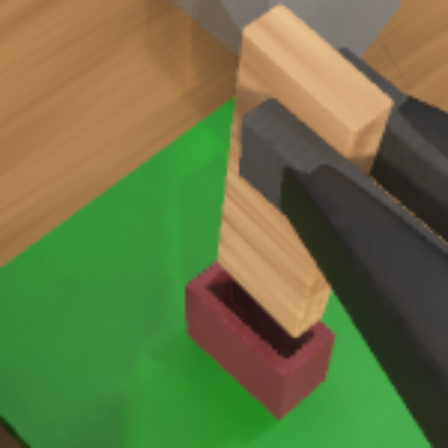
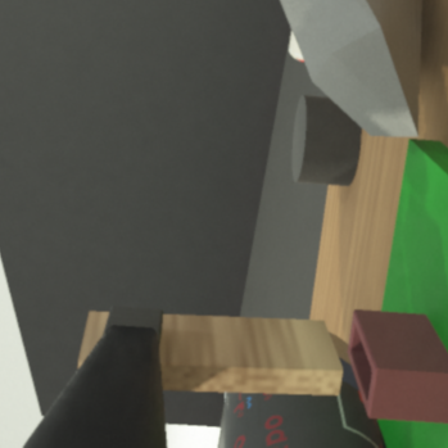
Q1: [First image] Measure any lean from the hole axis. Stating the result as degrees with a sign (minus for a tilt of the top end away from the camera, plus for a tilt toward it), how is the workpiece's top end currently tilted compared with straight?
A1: +2.4°
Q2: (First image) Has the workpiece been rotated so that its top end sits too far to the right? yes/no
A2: yes
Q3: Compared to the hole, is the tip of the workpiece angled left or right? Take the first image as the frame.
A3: Left.
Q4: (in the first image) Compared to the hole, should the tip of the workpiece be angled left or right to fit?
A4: Right.
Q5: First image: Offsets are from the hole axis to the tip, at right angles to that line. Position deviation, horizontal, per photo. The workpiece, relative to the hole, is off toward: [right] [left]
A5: Right
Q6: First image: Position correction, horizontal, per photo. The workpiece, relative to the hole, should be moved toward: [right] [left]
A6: Left
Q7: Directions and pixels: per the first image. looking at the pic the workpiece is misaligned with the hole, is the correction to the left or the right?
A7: to the left
